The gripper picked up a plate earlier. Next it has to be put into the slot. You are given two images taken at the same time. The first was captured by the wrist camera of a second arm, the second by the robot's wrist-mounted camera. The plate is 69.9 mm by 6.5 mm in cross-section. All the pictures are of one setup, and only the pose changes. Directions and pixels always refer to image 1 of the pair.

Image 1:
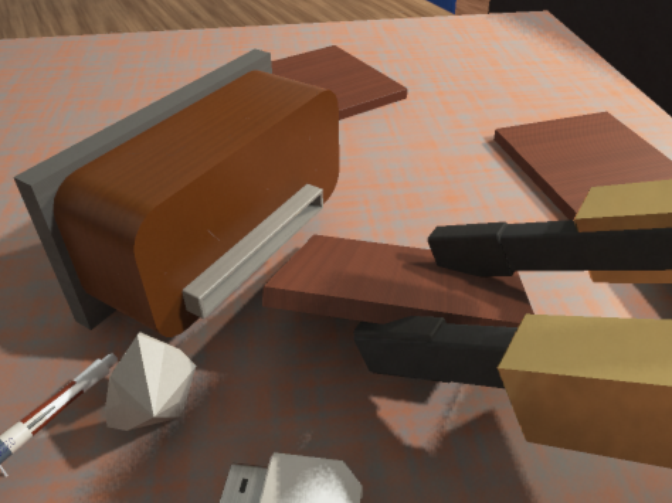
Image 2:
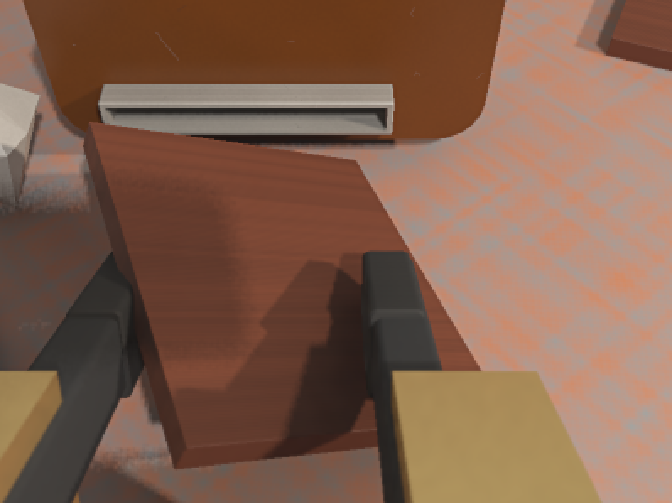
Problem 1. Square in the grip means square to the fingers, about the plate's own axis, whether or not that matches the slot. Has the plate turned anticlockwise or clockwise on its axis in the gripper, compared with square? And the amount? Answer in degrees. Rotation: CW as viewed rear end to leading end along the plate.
Clockwise, 26°
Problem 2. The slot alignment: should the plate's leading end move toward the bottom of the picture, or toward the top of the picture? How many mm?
Up, 2 mm
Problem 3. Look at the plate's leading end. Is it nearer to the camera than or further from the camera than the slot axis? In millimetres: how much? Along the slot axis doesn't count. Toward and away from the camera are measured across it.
Nearer, 2 mm
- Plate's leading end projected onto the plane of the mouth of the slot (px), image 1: (264, 252)
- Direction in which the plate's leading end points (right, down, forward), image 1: [-0.98, -0.13, 0.13]

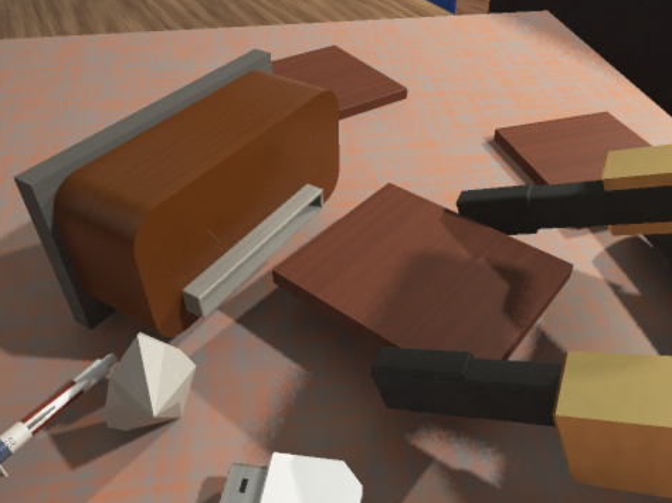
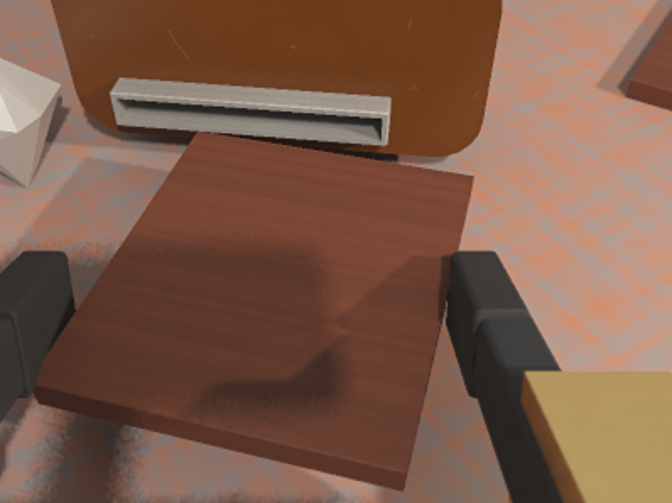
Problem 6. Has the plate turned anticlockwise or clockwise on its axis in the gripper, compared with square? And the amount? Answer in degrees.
0°
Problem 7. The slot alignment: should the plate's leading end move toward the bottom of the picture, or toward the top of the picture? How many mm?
Down, 17 mm
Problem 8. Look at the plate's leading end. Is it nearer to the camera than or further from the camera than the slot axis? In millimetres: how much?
Further, 17 mm
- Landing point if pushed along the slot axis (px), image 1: (305, 216)
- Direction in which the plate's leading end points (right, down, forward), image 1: [-0.78, -0.39, 0.49]

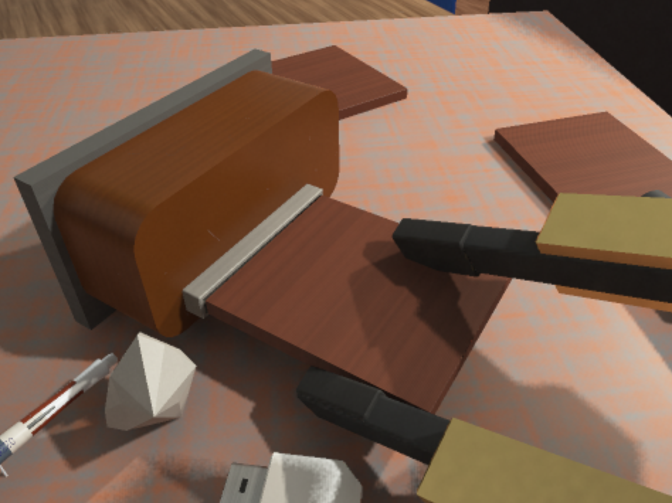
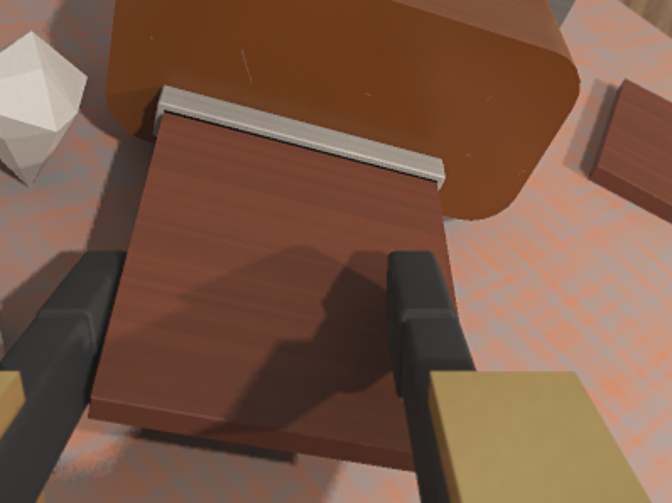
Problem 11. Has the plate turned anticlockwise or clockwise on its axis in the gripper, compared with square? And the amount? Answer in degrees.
Clockwise, 18°
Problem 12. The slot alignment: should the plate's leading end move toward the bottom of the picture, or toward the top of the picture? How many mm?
0 mm
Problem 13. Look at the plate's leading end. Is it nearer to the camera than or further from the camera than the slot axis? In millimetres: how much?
0 mm
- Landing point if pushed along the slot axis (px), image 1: (268, 247)
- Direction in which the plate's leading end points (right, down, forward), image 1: [-0.85, -0.32, 0.41]

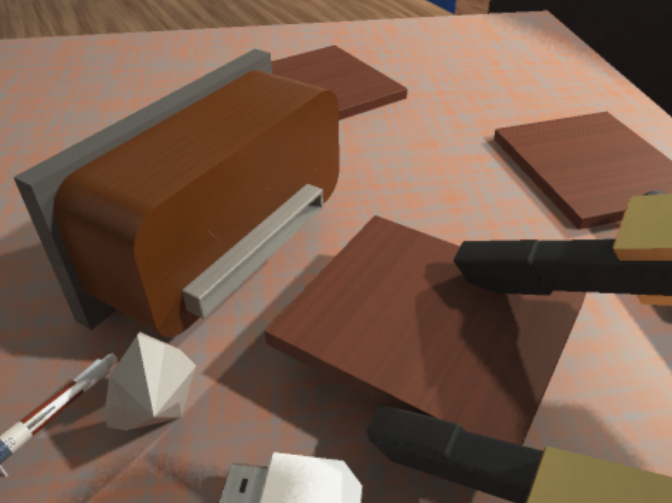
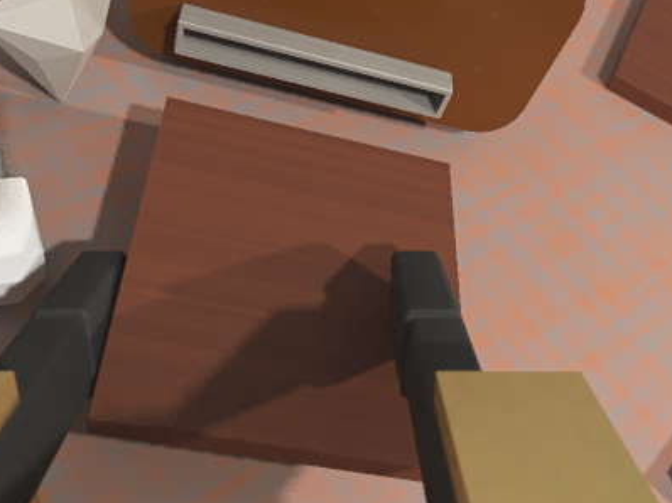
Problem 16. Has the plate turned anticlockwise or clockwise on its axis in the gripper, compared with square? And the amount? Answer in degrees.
Clockwise, 15°
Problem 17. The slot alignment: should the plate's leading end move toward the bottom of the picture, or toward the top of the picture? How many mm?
0 mm
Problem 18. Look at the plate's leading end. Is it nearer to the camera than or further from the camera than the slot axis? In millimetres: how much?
0 mm
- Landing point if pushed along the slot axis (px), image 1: (268, 248)
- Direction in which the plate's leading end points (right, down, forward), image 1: [-0.85, -0.33, 0.41]
